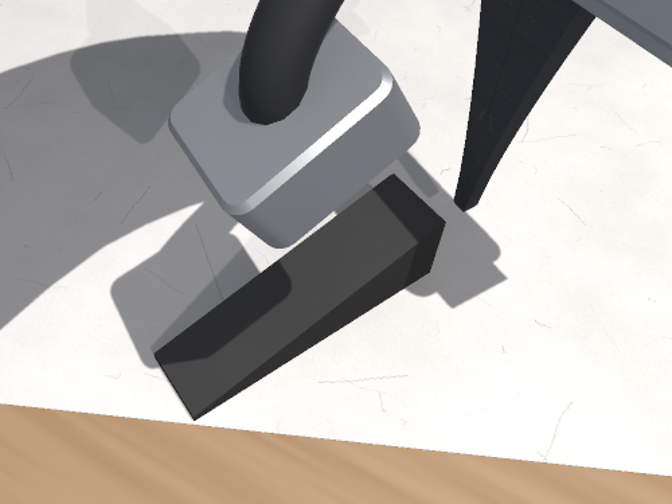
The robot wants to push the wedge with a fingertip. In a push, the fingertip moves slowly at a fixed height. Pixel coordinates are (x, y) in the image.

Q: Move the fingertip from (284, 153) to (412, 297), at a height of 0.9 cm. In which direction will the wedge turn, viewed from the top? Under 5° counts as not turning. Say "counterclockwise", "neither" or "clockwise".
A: clockwise
